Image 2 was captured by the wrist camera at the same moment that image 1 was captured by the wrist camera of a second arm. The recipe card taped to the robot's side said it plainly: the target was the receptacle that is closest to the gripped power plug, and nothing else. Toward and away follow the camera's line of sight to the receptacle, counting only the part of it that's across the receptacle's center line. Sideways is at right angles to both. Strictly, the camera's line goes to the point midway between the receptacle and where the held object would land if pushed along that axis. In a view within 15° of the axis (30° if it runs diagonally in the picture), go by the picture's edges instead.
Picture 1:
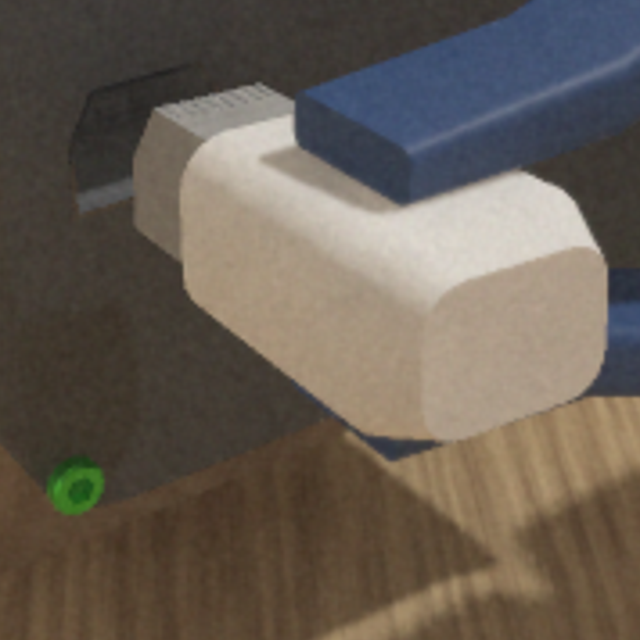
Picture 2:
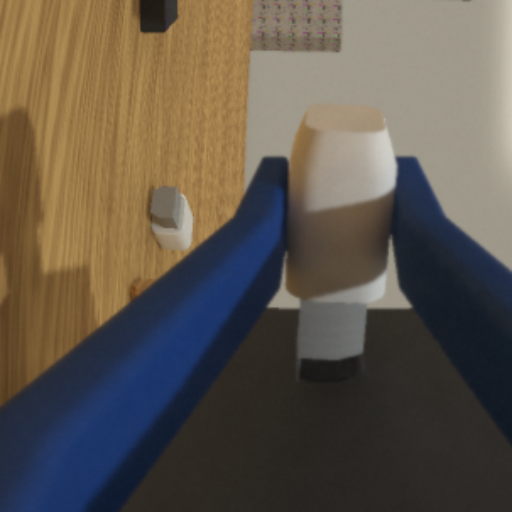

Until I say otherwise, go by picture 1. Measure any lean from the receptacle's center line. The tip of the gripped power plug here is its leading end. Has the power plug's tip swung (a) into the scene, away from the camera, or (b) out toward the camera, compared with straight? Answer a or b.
a

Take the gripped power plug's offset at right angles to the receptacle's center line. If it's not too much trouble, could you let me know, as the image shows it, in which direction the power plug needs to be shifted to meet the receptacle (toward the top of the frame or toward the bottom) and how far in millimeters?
Toward the bottom of the frame, 2 mm

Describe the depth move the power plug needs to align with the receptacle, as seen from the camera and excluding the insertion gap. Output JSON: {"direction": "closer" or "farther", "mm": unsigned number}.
{"direction": "closer", "mm": 2}
